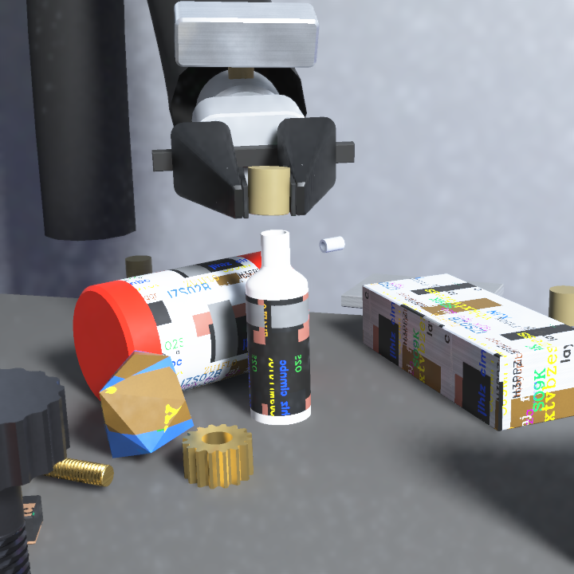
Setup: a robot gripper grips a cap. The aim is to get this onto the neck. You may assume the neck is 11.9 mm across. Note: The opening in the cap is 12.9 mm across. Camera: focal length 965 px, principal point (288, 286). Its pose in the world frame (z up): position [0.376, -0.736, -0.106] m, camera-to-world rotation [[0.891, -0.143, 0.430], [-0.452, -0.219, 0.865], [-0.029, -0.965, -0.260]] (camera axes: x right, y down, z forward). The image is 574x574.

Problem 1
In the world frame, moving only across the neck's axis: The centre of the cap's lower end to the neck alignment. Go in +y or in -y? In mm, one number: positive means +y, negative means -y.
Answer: -2.2
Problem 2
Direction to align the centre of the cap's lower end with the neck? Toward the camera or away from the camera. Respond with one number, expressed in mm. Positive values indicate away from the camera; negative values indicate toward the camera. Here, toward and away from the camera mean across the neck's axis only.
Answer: -1.4
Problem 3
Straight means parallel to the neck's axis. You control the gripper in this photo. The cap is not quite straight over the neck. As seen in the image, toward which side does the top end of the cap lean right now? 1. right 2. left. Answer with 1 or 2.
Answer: 1
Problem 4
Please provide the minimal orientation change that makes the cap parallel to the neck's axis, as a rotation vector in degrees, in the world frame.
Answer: [2, -4, 0]
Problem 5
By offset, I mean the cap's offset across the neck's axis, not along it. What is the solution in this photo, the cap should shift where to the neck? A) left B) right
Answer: B
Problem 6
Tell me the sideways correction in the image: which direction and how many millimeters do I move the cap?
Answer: Right, 2.4 mm
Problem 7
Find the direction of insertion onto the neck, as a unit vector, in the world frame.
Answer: [0.00, 0.00, -1.00]
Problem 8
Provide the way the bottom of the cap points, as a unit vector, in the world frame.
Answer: [-0.07, -0.03, -1.00]
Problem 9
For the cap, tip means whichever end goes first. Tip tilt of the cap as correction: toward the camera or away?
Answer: As correction, the tip should be tilted 3.3° away from the camera.
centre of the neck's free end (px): (274, 232)
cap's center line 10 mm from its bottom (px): (268, 188)
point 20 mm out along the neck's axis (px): (273, 184)
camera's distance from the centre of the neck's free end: 39.8 cm
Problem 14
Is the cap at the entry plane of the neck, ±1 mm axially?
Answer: no
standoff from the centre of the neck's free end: 8.1 mm
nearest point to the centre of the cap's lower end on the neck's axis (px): (274, 213)
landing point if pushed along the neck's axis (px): (269, 232)
